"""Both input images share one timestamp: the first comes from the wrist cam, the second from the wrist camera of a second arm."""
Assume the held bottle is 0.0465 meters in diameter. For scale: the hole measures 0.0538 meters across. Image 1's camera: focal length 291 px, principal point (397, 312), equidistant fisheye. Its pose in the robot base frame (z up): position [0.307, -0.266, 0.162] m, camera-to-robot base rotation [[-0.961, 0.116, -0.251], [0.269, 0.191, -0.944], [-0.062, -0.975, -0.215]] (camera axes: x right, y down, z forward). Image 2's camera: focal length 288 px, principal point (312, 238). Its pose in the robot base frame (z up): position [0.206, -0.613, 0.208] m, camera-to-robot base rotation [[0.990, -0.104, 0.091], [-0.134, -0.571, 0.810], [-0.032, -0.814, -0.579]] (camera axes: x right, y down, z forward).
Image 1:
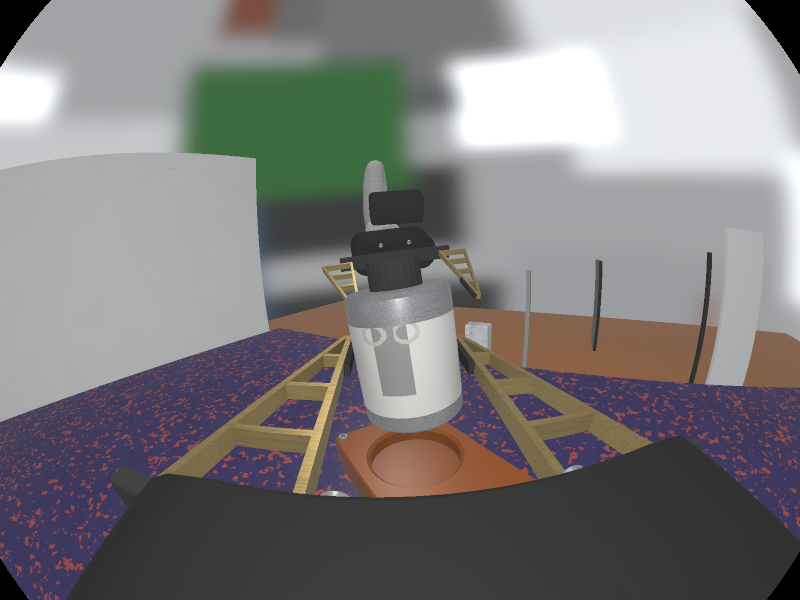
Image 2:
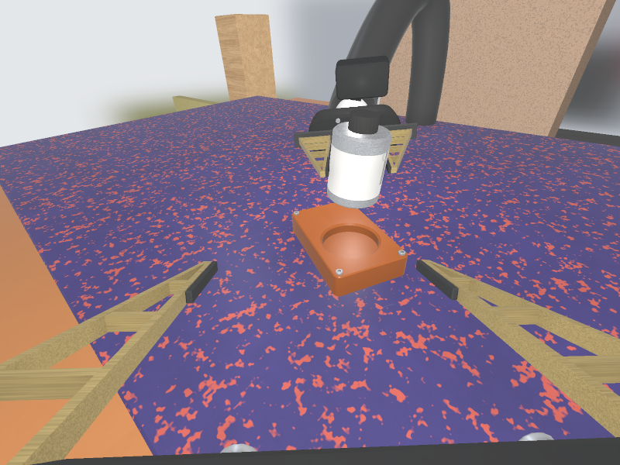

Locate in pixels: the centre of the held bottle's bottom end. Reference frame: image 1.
(415, 408)

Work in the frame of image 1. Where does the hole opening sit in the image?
(415, 453)

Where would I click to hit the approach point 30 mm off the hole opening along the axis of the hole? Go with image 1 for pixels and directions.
(413, 411)

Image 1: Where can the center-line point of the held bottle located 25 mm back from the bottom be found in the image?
(407, 361)

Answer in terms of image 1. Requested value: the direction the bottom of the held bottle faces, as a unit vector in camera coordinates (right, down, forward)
[0.15, 0.97, 0.18]

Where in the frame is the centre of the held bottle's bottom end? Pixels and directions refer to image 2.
(352, 196)

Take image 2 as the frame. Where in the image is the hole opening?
(350, 239)

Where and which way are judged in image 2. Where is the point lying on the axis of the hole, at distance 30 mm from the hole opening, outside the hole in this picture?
(351, 211)

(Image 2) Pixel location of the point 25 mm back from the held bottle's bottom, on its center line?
(356, 170)

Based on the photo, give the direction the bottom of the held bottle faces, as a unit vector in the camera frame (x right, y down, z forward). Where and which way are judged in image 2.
[-0.06, 0.79, 0.62]

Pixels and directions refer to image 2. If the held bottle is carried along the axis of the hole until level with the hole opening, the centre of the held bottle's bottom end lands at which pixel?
(350, 231)

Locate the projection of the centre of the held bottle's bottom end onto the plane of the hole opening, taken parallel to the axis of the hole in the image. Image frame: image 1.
(417, 466)

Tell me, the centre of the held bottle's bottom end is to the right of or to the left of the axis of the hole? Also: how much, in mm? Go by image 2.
0.5 mm left

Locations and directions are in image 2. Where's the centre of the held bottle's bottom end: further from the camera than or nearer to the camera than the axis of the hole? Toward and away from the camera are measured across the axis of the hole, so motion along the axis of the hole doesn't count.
Further

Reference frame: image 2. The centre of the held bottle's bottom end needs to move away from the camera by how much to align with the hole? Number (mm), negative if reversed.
-12.3

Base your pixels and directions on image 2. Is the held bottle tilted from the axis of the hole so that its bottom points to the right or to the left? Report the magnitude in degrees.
5° left

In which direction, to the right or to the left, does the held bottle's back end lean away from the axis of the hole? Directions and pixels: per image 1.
Left
